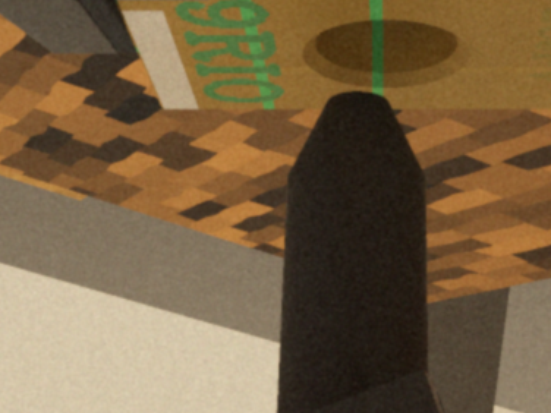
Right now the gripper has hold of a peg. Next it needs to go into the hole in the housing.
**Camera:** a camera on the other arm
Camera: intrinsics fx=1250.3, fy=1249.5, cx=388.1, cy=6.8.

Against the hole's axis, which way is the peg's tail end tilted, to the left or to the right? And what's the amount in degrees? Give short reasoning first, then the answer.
Tip at (358, 104)
20 mm back along its center line: (354, 308)
If it were straight, that would be at (355, 311)
The difference has a component of 1.1 px to the left
At about 11.16 px/mm, that's 1.1 / 11.16 = 0.1 mm
Its tail end leans asin(0.1 / 20) = 0° that way
Answer: 0°

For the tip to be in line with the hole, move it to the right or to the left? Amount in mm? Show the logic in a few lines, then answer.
Tip at (358, 104), hole at (386, 55)
Gap along the axis ≈ 4.5 mm
Pushed straight in, it lands at (358, 61)
Its miss has a component of 27.5 px to the left
Scale that way ≈ 10.2 px/mm
Offset = 27.5 / 10.2 = 2.7 mm
Answer: right, 2.7 mm

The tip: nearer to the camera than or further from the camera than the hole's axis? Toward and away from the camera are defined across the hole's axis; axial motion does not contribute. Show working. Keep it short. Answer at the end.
Tip at (358, 104), hole at (386, 55)
Gap along the axis ≈ 4.5 mm
Pushed straight in, it lands at (358, 61)
Its miss has a component of 6.3 px further from the camera
Scale that way ≈ 4.14 px/mm
Offset = 6.3 / 4.14 = 1.5 mm
Answer: further

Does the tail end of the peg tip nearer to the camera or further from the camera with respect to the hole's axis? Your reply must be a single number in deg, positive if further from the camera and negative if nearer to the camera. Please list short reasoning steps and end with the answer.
Tip at (358, 104)
20 mm back along its center line: (354, 308)
If it were straight, that would be at (355, 311)
The difference has a component of 2.2 px nearer to the camera
At about 2.52 px/mm, that's 2.2 / 2.52 = 0.9 mm
Its tail end leans asin(0.9 / 20) = 3° that way, so its tip points further from the camera
Answer: -3

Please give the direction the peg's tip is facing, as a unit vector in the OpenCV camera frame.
[0.00, -0.88, 0.48]

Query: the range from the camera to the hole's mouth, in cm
12.2 cm
